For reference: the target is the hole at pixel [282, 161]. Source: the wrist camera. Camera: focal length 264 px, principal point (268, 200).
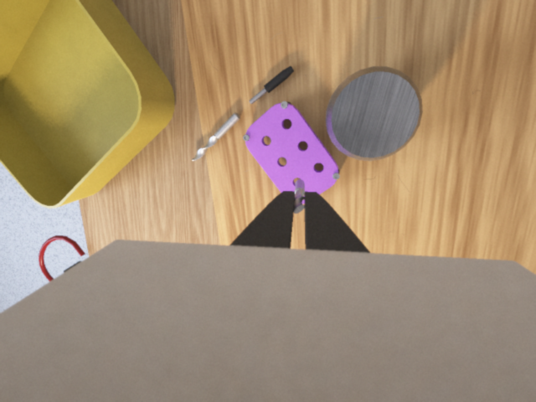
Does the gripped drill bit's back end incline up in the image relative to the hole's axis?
yes

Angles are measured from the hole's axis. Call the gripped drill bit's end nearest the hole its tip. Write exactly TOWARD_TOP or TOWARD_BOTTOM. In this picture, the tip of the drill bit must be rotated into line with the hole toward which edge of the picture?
TOWARD_TOP
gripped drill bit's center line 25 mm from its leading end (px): (299, 191)

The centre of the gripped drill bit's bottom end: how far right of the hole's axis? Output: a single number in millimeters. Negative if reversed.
19

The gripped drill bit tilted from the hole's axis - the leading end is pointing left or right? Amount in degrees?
8 degrees left

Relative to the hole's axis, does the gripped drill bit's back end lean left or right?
right
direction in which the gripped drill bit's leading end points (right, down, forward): [0.12, -0.29, 0.95]

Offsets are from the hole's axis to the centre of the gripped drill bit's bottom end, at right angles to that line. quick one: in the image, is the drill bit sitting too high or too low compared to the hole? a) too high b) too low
b

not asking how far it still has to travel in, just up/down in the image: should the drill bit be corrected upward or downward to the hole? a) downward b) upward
b
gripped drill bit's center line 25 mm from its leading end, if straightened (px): (294, 193)
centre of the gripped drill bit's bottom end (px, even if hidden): (299, 183)
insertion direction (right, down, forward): [0.27, -0.33, 0.91]
